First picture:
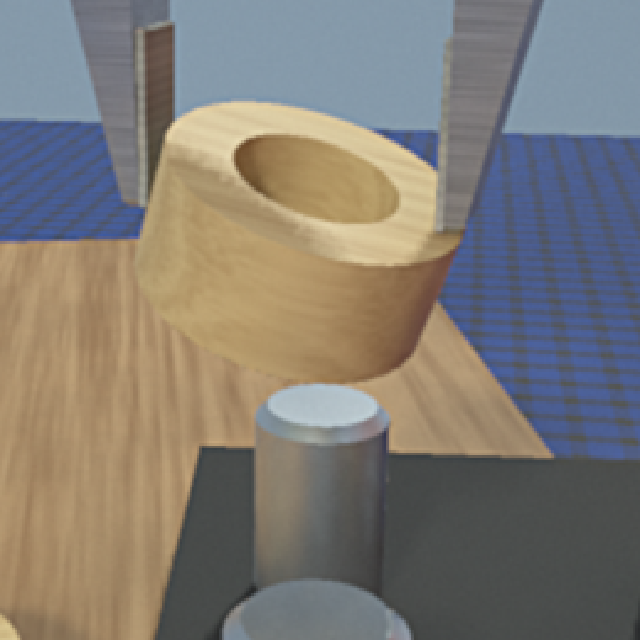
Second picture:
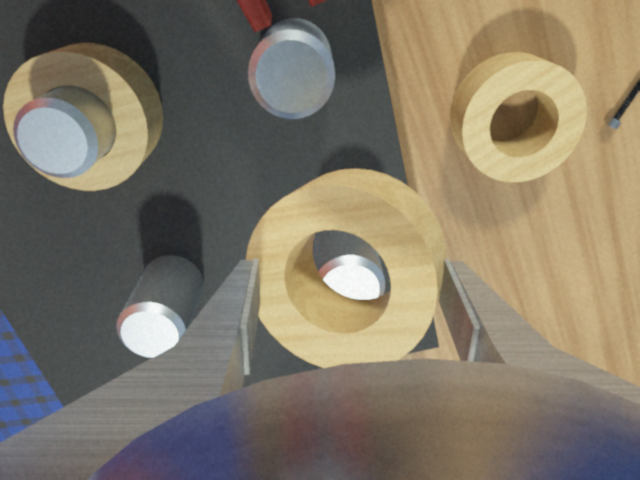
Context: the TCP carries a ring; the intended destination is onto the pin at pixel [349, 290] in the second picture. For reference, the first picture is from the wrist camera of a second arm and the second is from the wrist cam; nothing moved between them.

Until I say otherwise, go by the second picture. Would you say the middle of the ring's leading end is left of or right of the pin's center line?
right
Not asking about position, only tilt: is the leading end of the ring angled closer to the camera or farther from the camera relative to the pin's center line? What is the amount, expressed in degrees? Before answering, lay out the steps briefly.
Leading end at (358,254)
10 mm back along its center line: (346,269)
If it were straight, that would be at (361,277)
The difference has a component of 8.1 px closer to the camera
At about 4.07 px/mm, that's 8.1 / 4.07 = 2.0 mm
Its rear end leans asin(2.0 / 10) = 12° that way, so its leading end points farther from the camera
=> farther, 12°
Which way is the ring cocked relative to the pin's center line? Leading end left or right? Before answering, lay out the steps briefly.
Leading end at (358,254)
10 mm back along its center line: (346,269)
If it were straight, that would be at (361,277)
The difference has a component of 14.1 px left
At about 4.75 px/mm, that's 14.1 / 4.75 = 3.0 mm
Its rear end leans asin(3.0 / 10) = 17° that way, so its leading end points right
=> right
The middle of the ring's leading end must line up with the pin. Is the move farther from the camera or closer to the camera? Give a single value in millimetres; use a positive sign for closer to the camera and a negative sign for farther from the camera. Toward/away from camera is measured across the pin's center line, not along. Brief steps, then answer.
The second picture: leading end at (358,254), pin at (349,290)
The first picture: leading end at (277,292), pin at (322,404)
Let g be the gap along the axis, d the offset away from the second picture's camera, and s the offset to the right in the second picture
s ≈ 3.3 mm
In the second picture it looks -7.9 mm out along the axis: 0.54 g + 0.84 d - 0.02 s = -7.9
In the first picture it looks 14.8 mm out along the axis: 0.92 g + 0.38 d + 0.04 s = 14.8
Solving: g = 27.0 mm, d = -26.7 mm
=> -26.7
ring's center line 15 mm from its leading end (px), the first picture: (310,196)
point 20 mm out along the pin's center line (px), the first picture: (325,284)
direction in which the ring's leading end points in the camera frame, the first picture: [-0.23, 0.80, 0.55]
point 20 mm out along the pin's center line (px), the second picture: (354,331)
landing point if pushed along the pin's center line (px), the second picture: (350,206)
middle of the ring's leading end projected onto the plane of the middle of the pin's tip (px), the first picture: (275,474)
